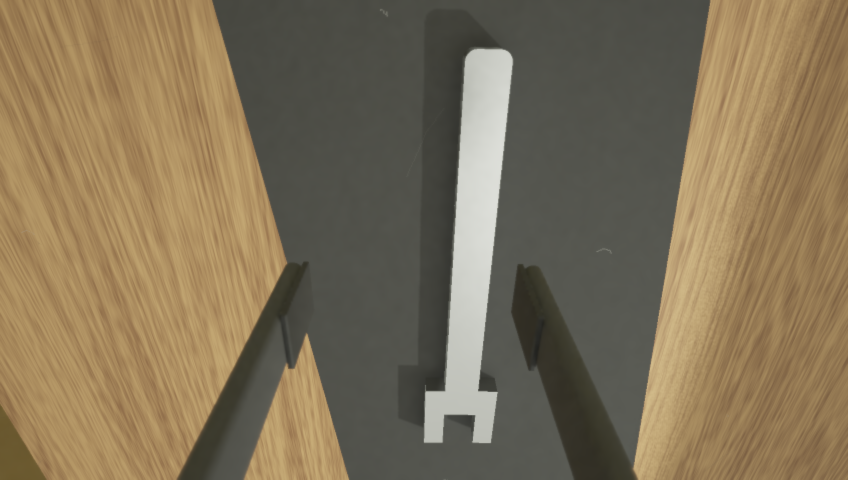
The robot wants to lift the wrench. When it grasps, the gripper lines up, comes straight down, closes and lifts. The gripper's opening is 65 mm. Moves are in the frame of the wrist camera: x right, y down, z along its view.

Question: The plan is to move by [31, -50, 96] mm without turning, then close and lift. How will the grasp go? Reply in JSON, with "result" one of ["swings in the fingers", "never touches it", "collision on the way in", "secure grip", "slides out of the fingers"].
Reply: {"result": "swings in the fingers"}
